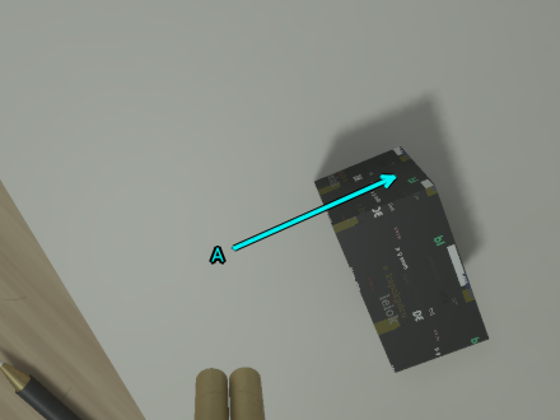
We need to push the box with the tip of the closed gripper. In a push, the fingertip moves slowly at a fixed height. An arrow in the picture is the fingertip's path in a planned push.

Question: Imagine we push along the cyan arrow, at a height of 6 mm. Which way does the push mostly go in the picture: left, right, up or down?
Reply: right

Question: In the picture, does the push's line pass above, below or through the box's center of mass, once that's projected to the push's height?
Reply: Above it

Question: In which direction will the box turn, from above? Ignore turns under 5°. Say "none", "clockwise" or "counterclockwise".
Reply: clockwise
